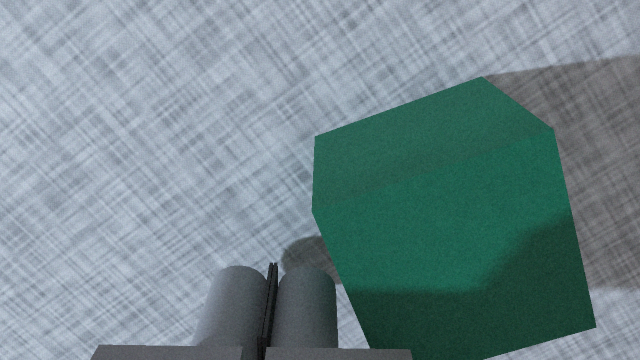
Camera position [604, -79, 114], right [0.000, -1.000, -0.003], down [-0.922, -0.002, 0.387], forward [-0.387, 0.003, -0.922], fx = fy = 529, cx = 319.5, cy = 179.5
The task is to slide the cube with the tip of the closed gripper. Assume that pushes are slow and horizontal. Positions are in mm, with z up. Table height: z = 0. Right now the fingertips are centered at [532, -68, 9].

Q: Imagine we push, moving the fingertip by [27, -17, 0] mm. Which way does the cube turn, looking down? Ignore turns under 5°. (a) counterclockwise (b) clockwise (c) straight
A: b

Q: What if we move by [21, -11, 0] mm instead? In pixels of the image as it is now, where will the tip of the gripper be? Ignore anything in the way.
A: [321, 205]

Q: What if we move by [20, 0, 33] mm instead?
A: [253, 298]
